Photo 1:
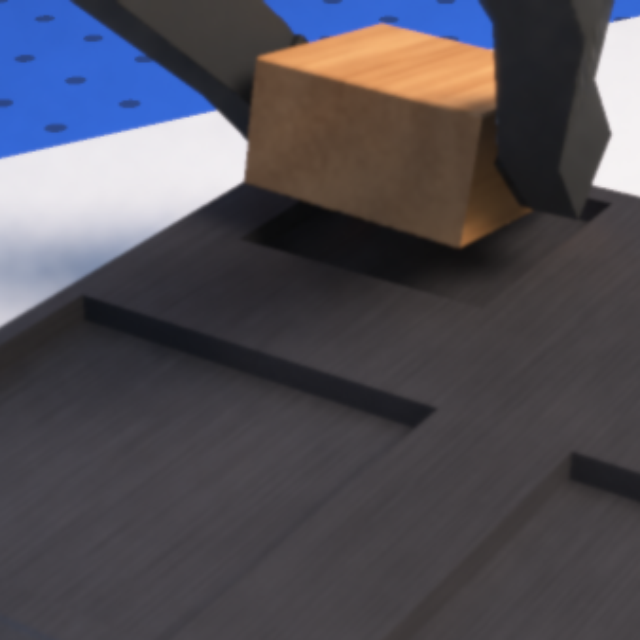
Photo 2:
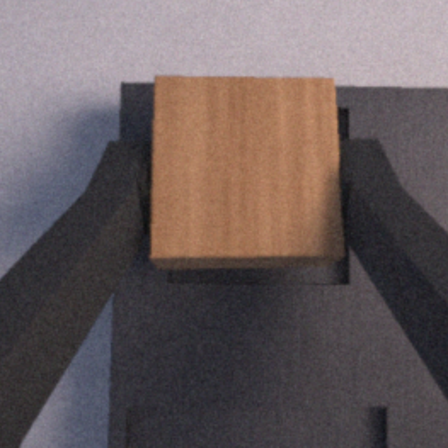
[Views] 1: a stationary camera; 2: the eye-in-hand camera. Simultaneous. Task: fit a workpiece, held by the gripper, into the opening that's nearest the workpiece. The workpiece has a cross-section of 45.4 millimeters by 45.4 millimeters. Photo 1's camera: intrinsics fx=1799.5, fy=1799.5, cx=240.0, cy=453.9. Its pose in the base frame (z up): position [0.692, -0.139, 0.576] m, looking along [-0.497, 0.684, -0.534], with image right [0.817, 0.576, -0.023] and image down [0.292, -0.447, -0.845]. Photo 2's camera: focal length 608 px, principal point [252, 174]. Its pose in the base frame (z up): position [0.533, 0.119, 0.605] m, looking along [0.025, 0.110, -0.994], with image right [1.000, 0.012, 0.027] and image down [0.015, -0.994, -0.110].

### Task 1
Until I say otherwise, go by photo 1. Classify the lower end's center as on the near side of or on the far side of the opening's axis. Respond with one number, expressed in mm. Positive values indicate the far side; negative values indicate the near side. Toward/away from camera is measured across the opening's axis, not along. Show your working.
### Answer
Lower end at [408, 189], opening at [428, 221]
Gap along the axis ≈ 4.6 mm
Pushed straight in, it lands at [408, 211]
Its miss has a component of 8.9 px to the far side
Scale that way ≈ 2.23 px/mm
Offset = 8.9 / 2.23 = 4.0 mm
Final answer: 4.0

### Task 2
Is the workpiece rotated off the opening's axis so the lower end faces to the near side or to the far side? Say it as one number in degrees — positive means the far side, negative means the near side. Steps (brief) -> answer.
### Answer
Lower end at [408, 189]
20 mm back along its center line: [424, 85]
If it were straight, that would be at [411, 88]
The difference has a component of 4.5 px to the far side
At about 1.97 px/mm, that's 4.5 / 1.97 = 2.3 mm
Its tail end leans asin(2.3 / 20) = 7° that way, so its lower end points to the near side
Final answer: -7

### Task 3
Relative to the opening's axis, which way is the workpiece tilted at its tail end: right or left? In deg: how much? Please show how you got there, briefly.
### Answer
Lower end at [408, 189]
20 mm back along its center line: [424, 85]
If it were straight, that would be at [411, 88]
The difference has a component of 12.4 px right
At about 5.46 px/mm, that's 12.4 / 5.46 = 2.3 mm
Its tail end leans asin(2.3 / 20) = 7° that way, so its lower end points left
Final answer: 7° right

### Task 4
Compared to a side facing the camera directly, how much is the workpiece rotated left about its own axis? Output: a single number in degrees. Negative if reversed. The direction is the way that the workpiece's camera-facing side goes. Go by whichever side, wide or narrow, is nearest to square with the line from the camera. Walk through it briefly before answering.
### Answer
Across its lower end, its midline runs from [309, 160] to [514, 220]
Square to the camera, that would run from [292, 173] to [526, 205]
So it's rolled about 26° left
Final answer: 26

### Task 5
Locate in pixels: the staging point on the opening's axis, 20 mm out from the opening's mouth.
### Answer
[432, 121]

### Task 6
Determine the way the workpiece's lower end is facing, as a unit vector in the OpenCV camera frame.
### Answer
[-0.10, 0.89, 0.44]

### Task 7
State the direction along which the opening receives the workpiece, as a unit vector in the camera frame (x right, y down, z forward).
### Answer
[0.02, 0.85, 0.53]

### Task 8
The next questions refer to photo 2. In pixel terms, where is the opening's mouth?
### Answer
[260, 193]

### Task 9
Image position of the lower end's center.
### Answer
[241, 186]

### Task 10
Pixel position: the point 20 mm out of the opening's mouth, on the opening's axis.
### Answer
[263, 187]

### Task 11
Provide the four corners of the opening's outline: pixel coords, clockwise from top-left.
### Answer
[172, 104], [348, 107], [349, 285], [167, 283]

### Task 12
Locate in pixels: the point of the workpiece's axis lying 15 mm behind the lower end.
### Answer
[244, 172]

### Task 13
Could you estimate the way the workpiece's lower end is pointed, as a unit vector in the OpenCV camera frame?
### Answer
[-0.07, 0.26, 0.96]

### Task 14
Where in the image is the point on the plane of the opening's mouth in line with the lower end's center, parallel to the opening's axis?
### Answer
[241, 188]

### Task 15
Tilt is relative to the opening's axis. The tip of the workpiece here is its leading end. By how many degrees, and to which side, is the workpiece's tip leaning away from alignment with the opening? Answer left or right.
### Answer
3 degrees, left

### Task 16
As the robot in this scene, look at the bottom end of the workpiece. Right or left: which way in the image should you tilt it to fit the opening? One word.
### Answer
right
